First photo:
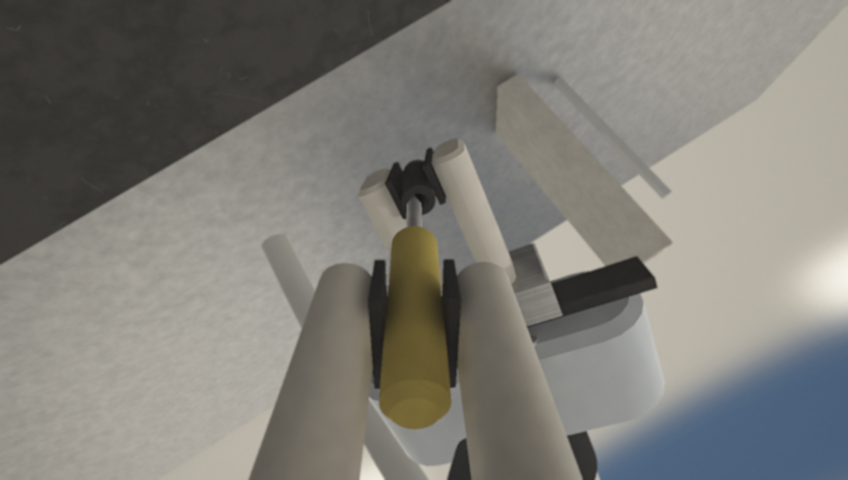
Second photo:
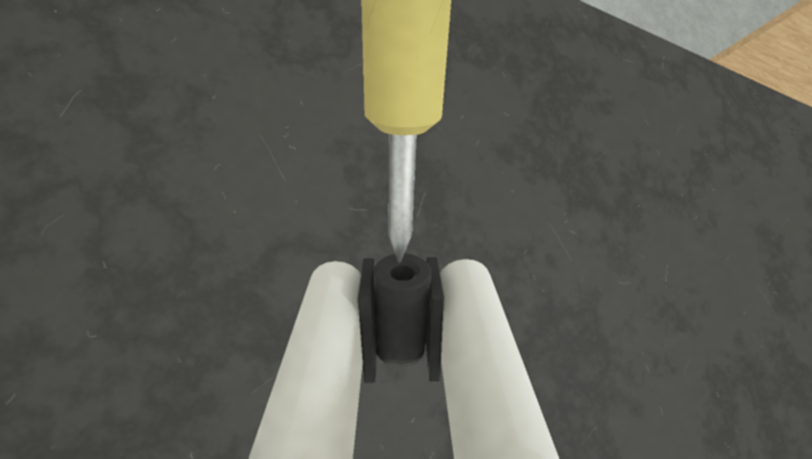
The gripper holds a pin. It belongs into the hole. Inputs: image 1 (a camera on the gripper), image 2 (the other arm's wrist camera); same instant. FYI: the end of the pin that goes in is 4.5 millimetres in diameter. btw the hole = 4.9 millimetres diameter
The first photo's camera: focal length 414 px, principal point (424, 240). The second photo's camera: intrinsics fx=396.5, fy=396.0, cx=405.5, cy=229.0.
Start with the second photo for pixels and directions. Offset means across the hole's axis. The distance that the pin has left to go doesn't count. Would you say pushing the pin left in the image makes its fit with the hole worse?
Yes
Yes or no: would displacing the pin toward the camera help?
Yes
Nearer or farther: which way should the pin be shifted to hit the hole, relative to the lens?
Nearer
